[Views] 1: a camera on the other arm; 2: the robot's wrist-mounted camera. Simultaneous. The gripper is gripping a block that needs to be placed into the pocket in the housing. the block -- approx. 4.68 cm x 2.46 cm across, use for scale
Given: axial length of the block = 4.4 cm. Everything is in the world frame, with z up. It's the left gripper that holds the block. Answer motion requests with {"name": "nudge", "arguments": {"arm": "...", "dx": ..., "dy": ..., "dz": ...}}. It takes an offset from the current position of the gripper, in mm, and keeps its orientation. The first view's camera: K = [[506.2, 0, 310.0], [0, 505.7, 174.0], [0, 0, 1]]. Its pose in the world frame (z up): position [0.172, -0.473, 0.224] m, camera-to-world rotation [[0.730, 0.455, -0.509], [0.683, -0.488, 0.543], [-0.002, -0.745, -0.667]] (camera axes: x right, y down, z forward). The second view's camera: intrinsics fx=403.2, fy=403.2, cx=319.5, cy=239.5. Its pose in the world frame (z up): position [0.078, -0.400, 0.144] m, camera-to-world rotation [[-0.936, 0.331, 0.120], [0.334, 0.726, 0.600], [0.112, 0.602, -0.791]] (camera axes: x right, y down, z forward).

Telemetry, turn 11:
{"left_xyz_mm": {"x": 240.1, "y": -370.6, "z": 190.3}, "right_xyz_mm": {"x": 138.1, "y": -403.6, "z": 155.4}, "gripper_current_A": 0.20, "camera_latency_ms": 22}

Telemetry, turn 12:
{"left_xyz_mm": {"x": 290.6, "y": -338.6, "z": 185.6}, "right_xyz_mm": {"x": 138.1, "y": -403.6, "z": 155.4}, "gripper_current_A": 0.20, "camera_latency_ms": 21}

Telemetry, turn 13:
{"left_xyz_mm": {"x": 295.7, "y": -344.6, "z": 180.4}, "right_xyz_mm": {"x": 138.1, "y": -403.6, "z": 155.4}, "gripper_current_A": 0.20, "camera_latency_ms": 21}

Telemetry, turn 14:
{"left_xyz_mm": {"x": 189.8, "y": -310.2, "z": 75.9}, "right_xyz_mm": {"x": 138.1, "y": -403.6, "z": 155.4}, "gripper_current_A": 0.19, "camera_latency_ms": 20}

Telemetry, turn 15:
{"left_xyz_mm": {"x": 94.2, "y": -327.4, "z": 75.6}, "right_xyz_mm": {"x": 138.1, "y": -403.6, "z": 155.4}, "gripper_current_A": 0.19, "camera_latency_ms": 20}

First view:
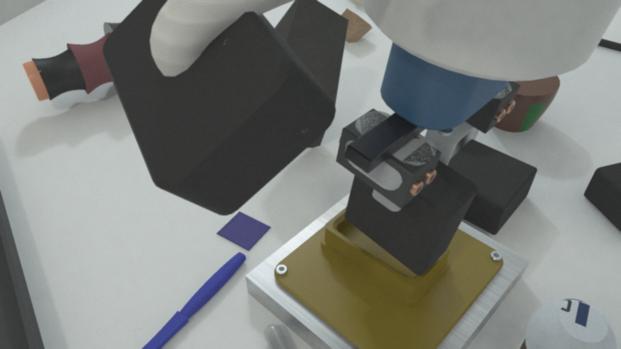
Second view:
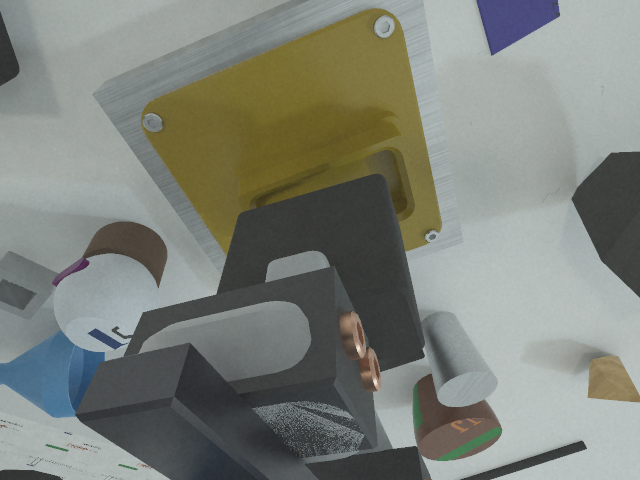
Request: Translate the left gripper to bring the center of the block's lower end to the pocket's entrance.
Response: {"name": "nudge", "arguments": {"arm": "left", "dx": -5.4, "dy": 2.3, "dz": -8.6}}
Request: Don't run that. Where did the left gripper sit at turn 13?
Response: {"x": 295.7, "y": -344.6, "z": 180.4}
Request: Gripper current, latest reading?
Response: 0.19 A
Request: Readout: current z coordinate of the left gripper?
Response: 75.6
